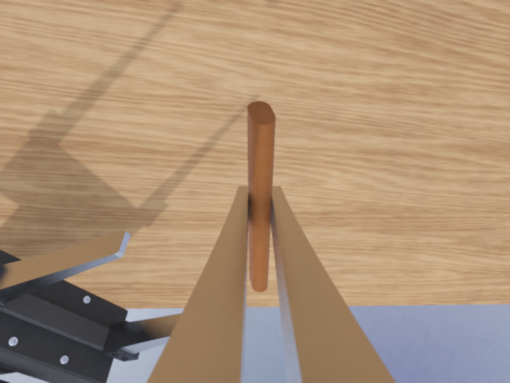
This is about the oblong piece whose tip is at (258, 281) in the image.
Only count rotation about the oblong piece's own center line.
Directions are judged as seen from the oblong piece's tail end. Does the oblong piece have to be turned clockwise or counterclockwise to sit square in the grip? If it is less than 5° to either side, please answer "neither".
clockwise

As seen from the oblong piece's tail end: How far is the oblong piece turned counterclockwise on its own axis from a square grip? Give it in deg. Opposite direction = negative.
16

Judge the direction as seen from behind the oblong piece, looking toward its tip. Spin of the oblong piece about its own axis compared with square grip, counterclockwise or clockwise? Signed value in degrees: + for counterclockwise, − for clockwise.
16
